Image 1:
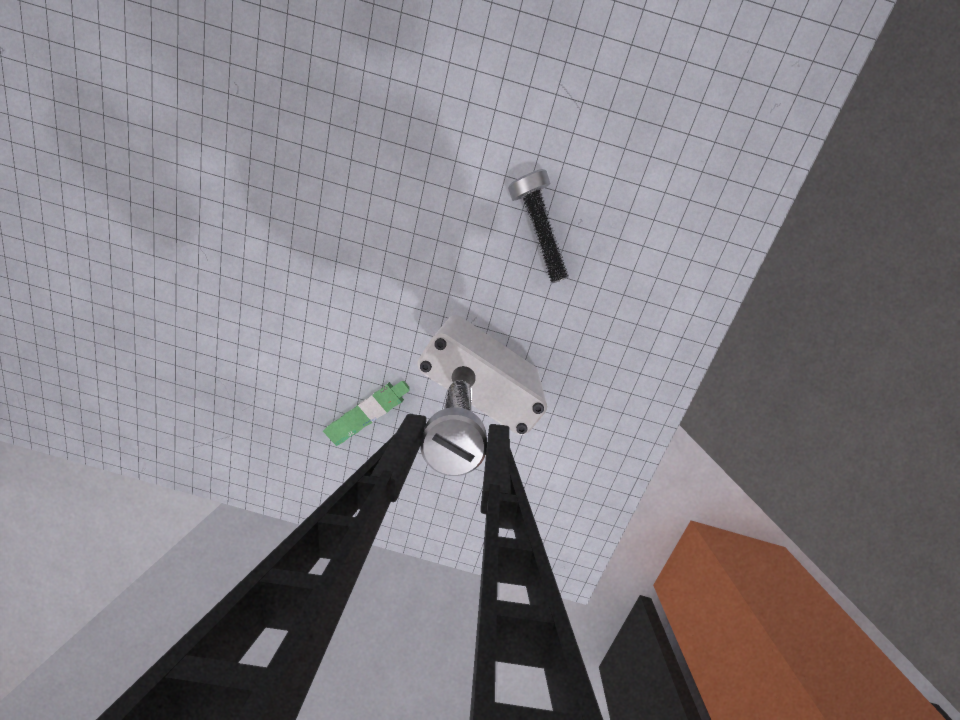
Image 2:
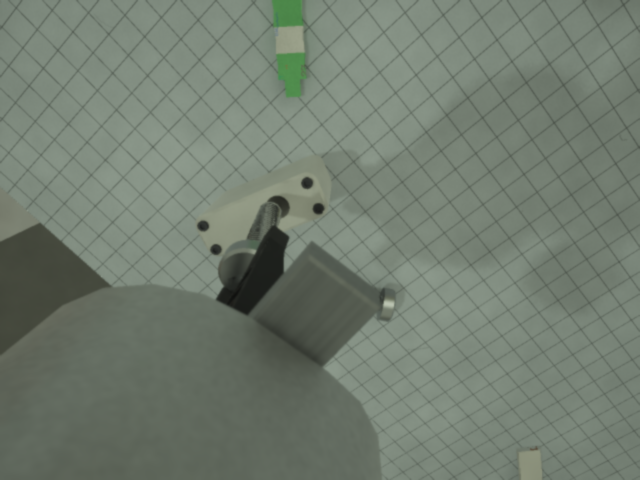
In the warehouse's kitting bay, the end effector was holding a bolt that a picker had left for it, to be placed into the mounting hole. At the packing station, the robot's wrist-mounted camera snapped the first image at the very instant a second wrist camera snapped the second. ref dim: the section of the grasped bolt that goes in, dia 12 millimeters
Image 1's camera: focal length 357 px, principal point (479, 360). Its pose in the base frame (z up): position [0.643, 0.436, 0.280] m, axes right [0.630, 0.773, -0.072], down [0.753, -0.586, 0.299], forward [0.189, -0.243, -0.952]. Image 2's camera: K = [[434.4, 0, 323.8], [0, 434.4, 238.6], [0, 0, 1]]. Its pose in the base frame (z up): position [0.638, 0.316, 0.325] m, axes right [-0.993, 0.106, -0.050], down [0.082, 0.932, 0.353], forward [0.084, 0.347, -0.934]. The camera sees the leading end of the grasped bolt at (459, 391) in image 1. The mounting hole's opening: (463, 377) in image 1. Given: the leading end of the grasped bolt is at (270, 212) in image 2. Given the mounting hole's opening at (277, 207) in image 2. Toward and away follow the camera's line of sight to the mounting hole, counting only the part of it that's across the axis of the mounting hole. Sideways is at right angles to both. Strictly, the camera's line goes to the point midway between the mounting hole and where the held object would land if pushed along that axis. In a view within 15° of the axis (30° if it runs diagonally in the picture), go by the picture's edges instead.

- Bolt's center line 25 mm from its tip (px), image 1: (457, 409)
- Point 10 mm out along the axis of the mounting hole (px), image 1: (461, 384)
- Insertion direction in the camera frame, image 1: [0.07, -0.30, 0.95]
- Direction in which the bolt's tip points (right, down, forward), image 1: [-0.02, -0.23, 0.97]
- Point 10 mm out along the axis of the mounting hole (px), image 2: (274, 212)
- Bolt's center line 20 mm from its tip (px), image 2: (263, 229)
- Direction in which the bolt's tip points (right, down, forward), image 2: [0.04, -0.46, 0.89]
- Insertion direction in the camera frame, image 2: [0.05, -0.35, 0.93]
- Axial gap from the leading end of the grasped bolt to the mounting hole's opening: 13.6 mm
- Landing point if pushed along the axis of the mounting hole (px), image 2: (274, 204)
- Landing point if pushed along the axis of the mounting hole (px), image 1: (463, 381)
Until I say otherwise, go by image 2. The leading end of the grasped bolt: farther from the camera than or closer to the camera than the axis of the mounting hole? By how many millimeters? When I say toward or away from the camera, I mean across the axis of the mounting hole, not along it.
0.4 mm closer
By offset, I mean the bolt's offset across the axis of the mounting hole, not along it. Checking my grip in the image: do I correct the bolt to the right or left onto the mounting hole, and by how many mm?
Right, 2.1 mm
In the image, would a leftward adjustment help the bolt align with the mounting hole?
No
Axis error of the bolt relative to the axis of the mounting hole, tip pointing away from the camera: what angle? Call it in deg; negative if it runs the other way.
-6
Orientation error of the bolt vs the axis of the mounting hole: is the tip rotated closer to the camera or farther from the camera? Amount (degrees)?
6 degrees closer
